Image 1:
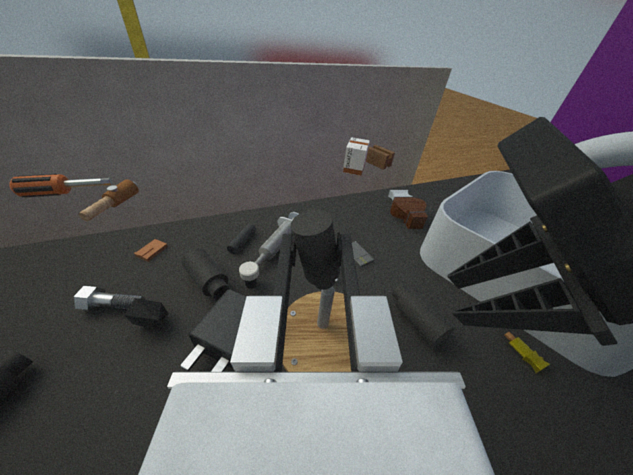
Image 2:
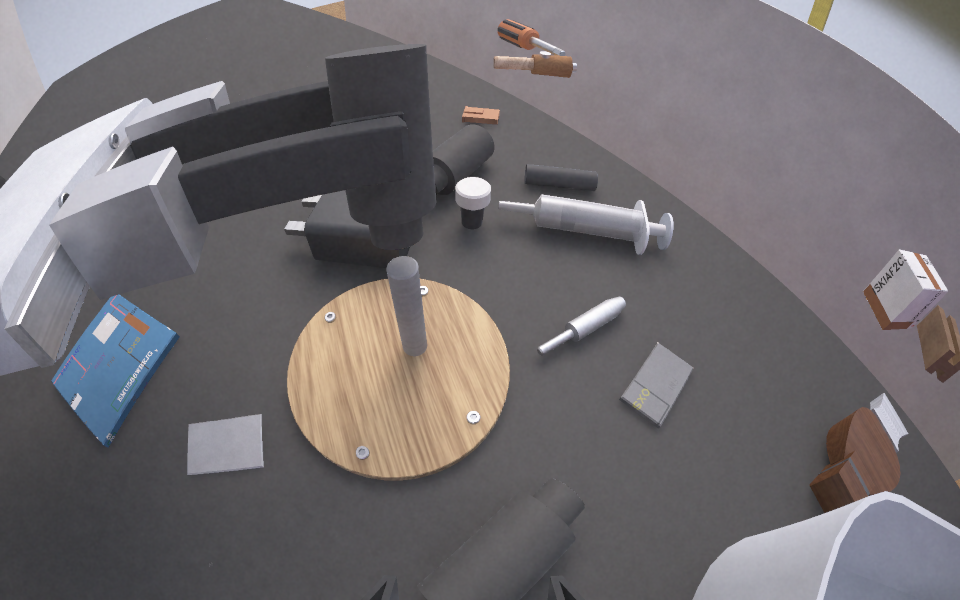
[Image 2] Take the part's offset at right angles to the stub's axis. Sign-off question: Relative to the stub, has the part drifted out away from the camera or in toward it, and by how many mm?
Out away from the camera, 3.7 mm
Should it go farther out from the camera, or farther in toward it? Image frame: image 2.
Farther in toward the camera, 3.7 mm.
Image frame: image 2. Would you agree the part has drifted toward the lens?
No
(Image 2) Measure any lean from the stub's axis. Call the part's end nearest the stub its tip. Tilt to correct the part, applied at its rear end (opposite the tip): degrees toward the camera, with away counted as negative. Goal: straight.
14°
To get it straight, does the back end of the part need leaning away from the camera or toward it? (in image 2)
Toward the camera
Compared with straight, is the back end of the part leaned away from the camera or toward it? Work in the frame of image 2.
Away from the camera
